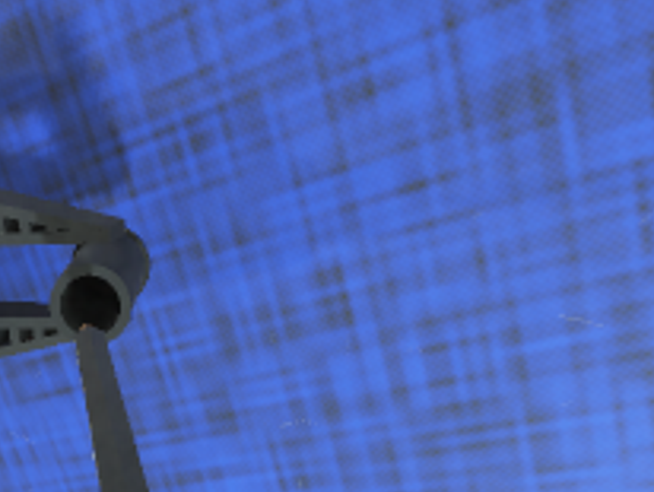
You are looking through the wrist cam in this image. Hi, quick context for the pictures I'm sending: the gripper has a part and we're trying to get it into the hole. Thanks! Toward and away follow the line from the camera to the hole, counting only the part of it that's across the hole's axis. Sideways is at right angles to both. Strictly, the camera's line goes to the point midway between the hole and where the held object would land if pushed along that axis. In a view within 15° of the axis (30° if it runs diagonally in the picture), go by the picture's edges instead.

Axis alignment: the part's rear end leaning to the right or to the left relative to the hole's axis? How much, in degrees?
right, 10 deg
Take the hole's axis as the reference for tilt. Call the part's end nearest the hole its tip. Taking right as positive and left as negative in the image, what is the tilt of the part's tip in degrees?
-10°
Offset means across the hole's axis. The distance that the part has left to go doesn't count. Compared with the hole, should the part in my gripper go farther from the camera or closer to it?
It should go closer to the camera.
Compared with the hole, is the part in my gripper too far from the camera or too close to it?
It's too far from the camera.
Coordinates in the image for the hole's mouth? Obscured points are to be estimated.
[90, 306]
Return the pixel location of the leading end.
[86, 323]
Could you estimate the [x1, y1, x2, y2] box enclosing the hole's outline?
[59, 275, 120, 336]
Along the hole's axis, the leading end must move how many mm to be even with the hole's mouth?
Hard to tell at this size: about 1 to 22 mm. A closer look would settle it.
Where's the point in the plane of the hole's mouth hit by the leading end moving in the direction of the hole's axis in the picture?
[90, 315]
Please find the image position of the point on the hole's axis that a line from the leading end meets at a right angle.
[85, 314]
